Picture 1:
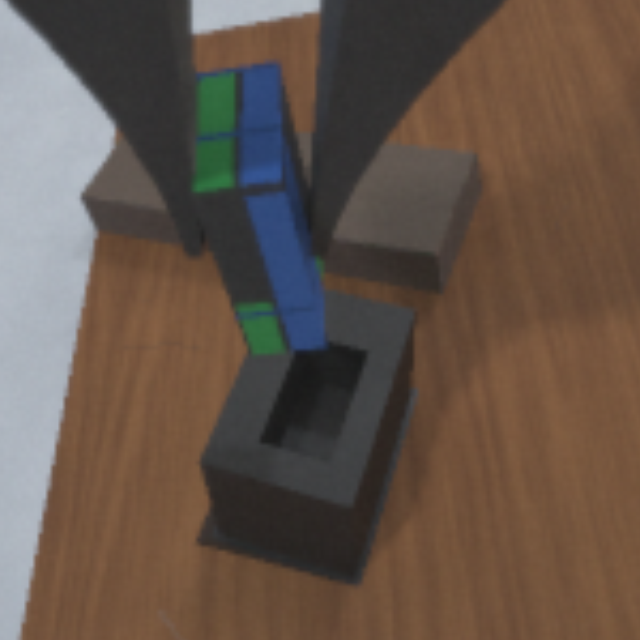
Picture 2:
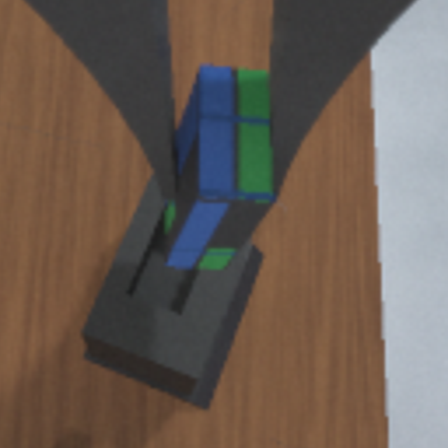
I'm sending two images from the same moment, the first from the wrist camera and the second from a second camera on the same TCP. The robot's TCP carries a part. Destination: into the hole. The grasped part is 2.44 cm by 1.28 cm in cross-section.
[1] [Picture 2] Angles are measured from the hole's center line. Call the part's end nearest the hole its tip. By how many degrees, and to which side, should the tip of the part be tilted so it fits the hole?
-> 6° to the right

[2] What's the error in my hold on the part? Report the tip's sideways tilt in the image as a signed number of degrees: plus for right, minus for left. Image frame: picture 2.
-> -6°

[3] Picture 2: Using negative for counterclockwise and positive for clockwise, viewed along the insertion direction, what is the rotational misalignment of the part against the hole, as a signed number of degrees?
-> -21°

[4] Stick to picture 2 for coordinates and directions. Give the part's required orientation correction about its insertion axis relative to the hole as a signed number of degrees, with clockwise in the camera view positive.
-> 21°
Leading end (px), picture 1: (286, 292)
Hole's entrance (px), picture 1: (315, 395)
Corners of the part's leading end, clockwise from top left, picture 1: (250, 242), (319, 233), (326, 347), (249, 356)
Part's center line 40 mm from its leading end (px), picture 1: (238, 128)
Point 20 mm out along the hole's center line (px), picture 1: (310, 338)
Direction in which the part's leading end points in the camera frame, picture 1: [0.20, 0.65, 0.74]
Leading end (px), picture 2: (195, 212)
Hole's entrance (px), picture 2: (173, 256)
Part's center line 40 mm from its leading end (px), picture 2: (235, 133)
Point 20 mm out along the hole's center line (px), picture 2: (177, 232)
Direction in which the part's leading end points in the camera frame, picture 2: [-0.20, 0.39, 0.90]
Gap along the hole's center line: 34.2 mm
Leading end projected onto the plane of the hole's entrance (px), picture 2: (187, 257)
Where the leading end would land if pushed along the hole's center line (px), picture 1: (298, 396)

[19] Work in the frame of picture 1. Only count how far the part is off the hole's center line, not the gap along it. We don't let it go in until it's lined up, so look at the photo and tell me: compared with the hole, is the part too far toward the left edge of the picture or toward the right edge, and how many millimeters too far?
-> Toward the left edge, 3.4 mm

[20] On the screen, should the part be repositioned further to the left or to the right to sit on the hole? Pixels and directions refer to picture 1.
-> It should be repositioned further to the right.
